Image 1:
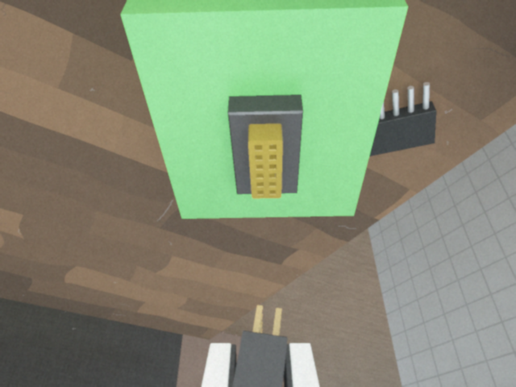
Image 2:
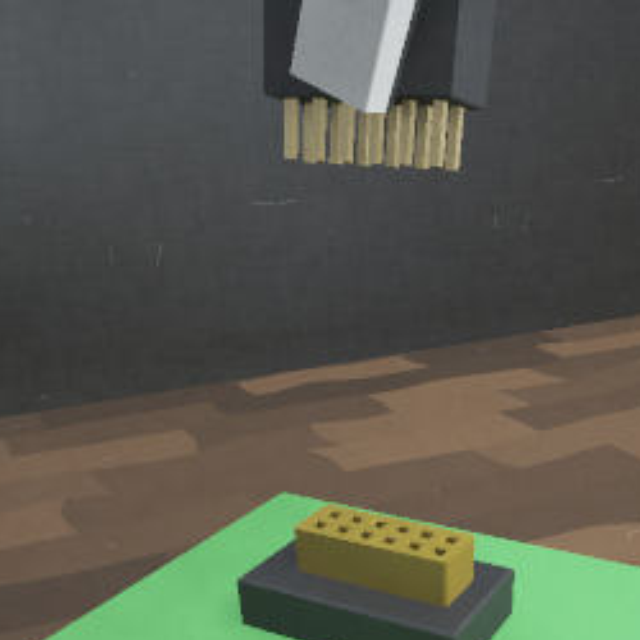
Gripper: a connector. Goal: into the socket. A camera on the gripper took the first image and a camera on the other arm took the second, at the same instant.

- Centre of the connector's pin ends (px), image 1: (268,327)
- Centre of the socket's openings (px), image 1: (266,171)
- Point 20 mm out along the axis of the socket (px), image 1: (266,212)
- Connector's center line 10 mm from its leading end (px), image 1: (263,362)
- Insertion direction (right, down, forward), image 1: [0.00, -0.77, 0.64]
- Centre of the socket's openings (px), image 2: (383,531)
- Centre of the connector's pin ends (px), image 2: (369,164)
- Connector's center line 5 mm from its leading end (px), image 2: (371,126)
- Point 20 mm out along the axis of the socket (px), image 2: (379,428)
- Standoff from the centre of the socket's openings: 61.3 mm
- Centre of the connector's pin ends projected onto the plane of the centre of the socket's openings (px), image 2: (381,531)
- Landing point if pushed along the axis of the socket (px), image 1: (266,172)
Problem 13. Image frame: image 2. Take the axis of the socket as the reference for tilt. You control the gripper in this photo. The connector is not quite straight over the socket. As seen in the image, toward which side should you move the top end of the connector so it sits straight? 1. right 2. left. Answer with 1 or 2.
2
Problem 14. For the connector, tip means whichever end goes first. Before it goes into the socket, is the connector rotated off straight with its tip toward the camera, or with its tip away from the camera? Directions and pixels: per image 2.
It's rotated with its tip toward the camera.
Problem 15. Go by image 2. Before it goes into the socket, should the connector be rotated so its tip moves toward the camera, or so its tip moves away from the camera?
It should be rotated so its tip moves away from the camera.
